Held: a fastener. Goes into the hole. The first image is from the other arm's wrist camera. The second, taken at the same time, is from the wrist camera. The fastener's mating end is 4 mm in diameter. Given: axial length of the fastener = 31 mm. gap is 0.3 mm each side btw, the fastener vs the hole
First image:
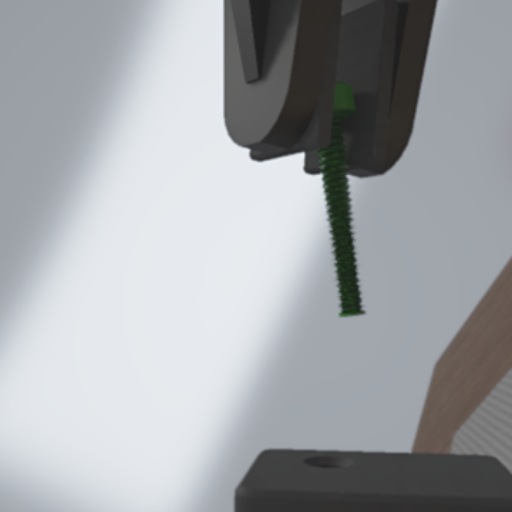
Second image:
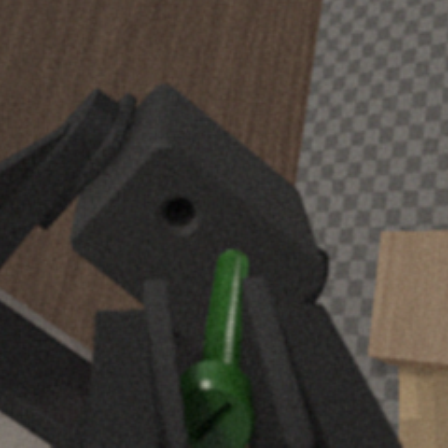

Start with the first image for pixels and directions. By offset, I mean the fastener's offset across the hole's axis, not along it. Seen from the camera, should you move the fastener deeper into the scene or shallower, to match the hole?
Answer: Shallower
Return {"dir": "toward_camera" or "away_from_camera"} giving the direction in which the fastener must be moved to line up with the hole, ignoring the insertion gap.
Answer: {"dir": "toward_camera"}
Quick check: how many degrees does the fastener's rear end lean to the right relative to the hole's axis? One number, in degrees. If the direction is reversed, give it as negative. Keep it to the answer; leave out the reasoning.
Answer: -8
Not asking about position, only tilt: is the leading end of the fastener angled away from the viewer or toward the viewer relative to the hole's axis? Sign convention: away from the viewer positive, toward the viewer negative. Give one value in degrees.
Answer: 3
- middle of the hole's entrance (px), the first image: [328, 461]
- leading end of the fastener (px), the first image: [352, 315]
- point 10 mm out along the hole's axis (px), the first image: [329, 382]
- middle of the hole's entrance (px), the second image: [179, 215]
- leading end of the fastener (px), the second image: [233, 264]
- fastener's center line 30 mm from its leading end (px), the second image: [212, 418]
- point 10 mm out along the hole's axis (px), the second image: [180, 251]
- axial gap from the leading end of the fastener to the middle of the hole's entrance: 18.5 mm
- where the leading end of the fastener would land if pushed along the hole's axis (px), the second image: [223, 196]
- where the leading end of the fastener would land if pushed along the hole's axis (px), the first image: [350, 451]
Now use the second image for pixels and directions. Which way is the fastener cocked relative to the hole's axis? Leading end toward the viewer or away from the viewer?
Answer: away
